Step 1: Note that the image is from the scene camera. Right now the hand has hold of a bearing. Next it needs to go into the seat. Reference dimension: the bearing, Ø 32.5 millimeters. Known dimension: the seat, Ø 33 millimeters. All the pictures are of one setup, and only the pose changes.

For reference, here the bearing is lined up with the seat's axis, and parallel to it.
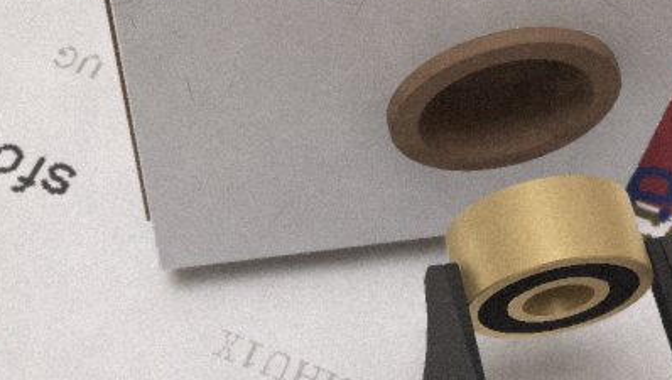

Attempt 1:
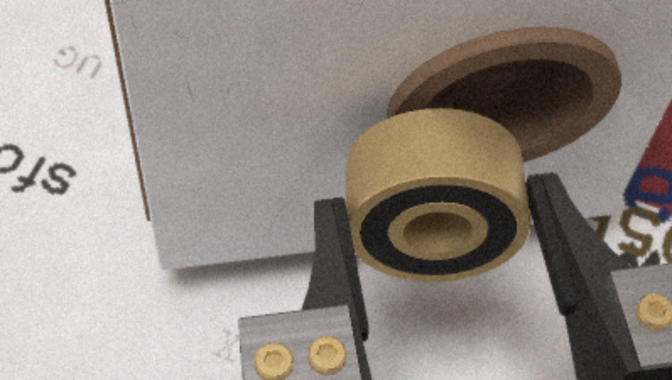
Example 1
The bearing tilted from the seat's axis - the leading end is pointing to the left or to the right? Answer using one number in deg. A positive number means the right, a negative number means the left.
7
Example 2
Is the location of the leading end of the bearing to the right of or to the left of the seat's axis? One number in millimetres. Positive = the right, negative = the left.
-15.3
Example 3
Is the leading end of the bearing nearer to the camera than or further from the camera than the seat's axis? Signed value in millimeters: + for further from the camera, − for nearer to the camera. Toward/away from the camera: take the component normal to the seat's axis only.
1.9
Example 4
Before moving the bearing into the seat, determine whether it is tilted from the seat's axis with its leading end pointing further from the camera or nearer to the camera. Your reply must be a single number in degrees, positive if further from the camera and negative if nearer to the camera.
10
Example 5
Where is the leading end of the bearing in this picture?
(433, 166)

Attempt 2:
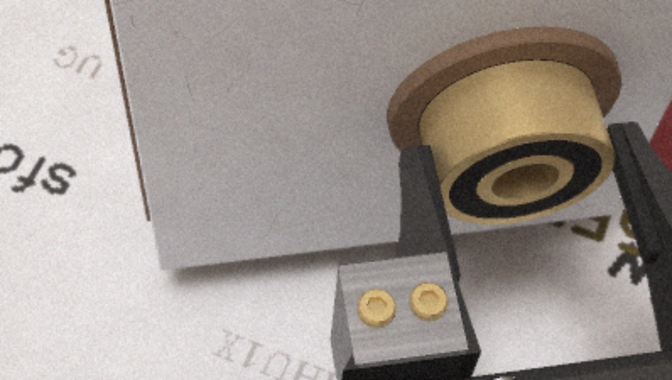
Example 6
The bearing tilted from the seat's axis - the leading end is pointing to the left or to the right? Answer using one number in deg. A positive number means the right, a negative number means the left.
0
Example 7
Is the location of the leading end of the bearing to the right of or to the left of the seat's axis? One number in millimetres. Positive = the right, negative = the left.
0.0
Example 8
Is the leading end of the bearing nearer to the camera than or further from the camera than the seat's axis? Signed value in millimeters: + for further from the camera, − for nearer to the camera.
-0.1
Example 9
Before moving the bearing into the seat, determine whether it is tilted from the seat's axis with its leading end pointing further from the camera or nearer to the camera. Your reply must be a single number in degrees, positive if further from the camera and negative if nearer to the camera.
0
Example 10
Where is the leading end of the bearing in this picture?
(506, 112)
